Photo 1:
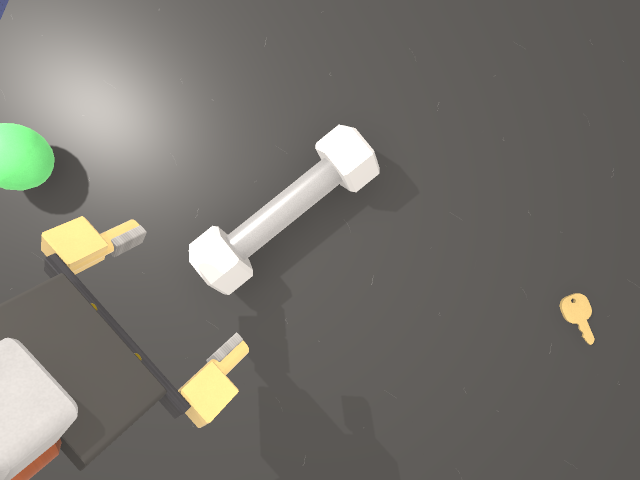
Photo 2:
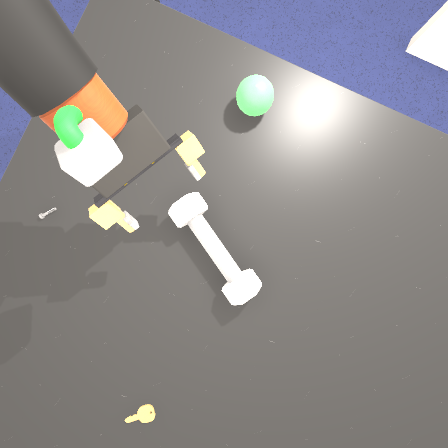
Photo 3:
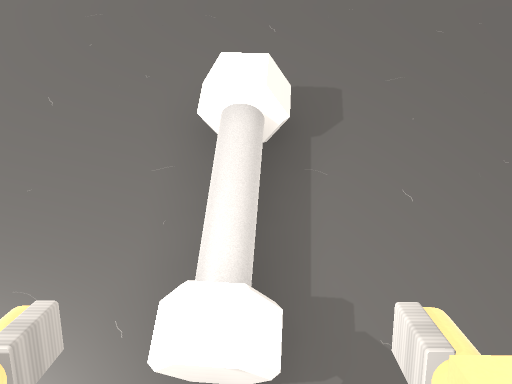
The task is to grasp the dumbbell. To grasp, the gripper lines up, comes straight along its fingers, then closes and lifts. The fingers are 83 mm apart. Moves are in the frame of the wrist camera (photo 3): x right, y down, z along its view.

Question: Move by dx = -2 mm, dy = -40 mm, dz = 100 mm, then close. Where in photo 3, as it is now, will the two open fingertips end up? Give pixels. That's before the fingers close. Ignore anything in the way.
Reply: (152, 178) and (320, 178)

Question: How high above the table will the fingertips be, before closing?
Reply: 23 mm

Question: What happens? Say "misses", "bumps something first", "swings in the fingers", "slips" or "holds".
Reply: holds
